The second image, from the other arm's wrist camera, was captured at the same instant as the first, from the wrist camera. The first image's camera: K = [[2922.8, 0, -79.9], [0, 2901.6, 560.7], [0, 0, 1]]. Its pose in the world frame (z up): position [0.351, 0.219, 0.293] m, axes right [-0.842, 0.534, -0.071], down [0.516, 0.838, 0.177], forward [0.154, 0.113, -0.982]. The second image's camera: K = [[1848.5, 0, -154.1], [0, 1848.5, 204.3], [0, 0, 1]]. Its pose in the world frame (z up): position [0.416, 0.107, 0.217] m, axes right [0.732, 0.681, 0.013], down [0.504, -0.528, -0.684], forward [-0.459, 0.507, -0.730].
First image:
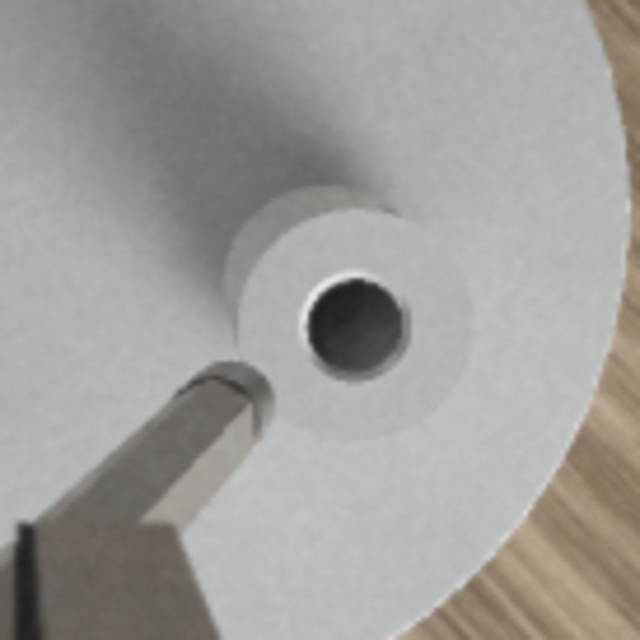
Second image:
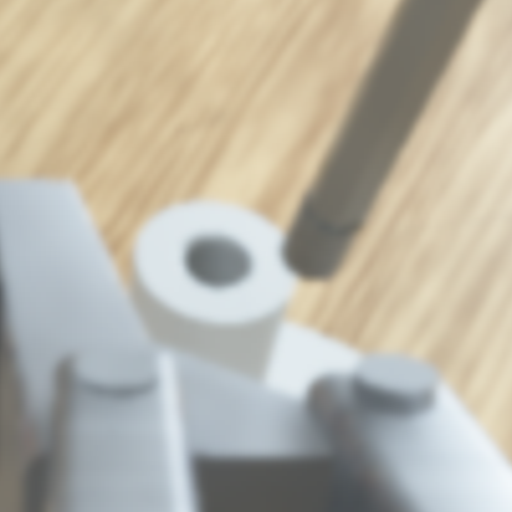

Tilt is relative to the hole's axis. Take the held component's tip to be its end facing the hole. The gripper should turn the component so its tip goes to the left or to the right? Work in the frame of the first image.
So the tip goes to the left.
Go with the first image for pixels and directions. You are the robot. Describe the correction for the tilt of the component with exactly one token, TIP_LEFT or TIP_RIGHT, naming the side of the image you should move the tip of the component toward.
TIP_LEFT
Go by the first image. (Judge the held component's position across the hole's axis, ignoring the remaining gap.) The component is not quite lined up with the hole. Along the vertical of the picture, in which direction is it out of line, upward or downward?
Downward
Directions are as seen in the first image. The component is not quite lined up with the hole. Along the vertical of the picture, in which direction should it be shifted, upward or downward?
Upward
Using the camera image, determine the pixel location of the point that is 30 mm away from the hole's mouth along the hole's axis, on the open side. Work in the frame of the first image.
(385, 366)
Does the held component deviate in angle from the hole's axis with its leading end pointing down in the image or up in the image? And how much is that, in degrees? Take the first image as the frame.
Up, 0.7°
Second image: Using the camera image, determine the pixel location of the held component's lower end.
(308, 260)
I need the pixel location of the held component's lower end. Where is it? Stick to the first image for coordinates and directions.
(231, 404)
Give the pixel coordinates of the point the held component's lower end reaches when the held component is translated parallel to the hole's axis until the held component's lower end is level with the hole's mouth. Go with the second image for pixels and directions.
(291, 316)
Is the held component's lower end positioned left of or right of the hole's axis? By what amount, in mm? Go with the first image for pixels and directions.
Left, 10.6 mm
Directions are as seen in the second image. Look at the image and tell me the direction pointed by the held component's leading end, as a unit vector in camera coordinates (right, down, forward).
[-0.07, 0.56, 0.82]
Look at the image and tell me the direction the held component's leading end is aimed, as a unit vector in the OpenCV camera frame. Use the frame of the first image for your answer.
[0.23, -0.19, 0.96]
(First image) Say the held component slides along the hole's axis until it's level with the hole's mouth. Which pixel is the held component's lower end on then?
(227, 389)
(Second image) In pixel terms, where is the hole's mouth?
(215, 260)
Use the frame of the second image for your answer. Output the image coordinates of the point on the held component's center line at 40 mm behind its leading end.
(419, 41)
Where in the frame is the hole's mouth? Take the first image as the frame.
(355, 326)
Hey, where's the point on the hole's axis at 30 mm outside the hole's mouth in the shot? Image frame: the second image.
(258, 82)
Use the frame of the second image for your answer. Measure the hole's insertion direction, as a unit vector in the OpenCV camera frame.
[-0.01, 0.68, 0.73]
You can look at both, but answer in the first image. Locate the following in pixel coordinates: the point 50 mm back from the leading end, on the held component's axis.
(131, 506)
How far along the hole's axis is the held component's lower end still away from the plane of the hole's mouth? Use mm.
10.2 mm
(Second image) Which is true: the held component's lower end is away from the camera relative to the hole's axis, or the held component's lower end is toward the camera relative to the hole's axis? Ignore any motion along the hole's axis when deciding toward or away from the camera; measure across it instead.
Toward
